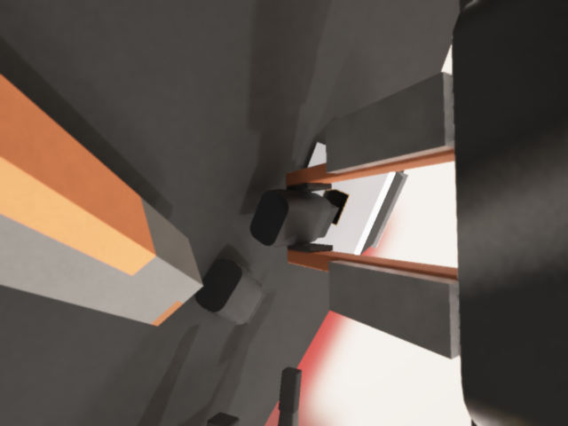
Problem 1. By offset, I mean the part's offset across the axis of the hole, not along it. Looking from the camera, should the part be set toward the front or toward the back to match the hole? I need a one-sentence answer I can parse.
It should be set toward the front.

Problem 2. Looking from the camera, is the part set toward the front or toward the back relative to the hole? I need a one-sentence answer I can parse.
It is set toward the back.

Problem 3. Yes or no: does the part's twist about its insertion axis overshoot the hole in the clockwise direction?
Yes

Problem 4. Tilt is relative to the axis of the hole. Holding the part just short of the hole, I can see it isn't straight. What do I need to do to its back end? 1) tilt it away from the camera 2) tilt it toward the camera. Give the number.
2

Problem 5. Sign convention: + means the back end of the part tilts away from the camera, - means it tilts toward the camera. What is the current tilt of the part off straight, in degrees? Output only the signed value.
+10

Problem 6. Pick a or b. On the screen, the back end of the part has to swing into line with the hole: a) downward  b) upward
a

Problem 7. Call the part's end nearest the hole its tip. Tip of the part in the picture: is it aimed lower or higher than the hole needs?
lower

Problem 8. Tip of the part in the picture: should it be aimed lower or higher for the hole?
higher

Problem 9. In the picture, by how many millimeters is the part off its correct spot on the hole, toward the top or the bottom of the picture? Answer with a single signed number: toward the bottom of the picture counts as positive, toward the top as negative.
+5.0 mm
